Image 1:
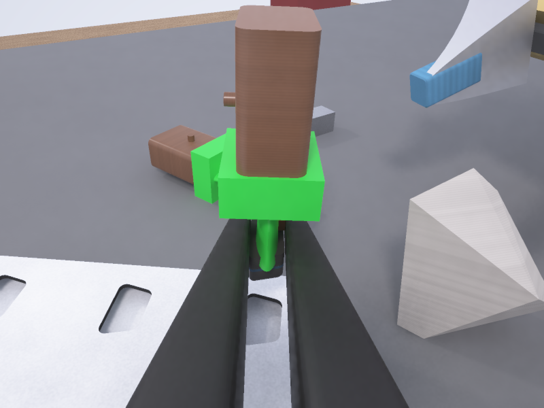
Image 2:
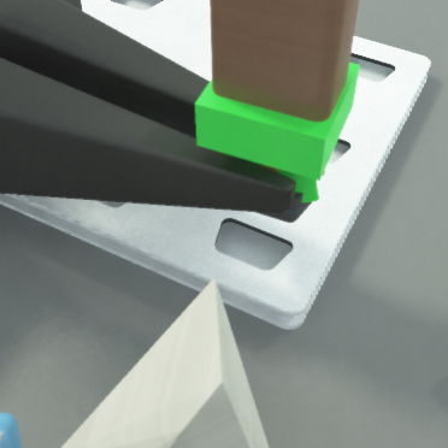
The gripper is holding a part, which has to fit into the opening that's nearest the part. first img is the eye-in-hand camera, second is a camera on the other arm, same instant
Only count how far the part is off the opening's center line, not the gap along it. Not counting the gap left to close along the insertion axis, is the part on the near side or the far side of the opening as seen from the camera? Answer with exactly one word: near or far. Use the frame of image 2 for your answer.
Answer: near
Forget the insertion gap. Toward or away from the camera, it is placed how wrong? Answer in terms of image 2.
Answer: Too much toward the camera
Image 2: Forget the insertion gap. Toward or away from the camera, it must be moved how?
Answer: Away from the camera
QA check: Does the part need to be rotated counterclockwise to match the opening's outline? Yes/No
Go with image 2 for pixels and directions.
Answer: No
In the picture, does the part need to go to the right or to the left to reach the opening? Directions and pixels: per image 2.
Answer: It needs to go to the left.
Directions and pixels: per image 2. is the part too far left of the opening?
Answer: no
